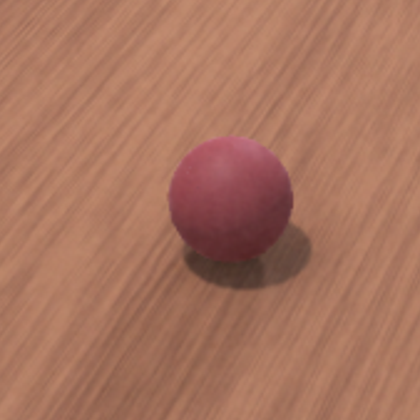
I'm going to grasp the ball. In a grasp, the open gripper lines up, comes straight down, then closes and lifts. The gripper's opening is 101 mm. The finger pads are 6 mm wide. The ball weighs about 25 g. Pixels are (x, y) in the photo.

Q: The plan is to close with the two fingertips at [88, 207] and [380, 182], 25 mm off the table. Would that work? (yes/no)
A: yes
